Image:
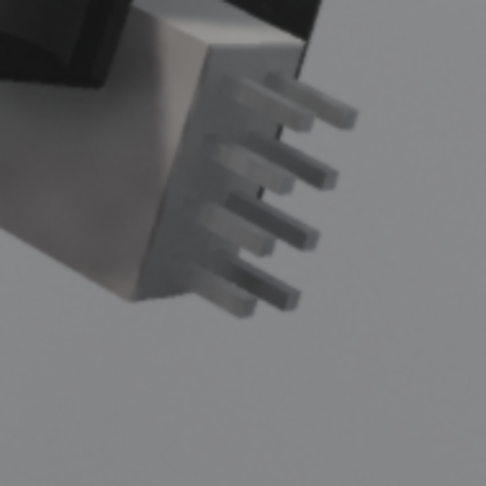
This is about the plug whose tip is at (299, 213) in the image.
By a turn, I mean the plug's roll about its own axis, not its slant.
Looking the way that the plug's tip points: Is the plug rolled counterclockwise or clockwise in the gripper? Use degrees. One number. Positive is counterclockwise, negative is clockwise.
-26

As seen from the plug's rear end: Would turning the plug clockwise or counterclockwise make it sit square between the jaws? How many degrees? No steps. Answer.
26 degrees counterclockwise
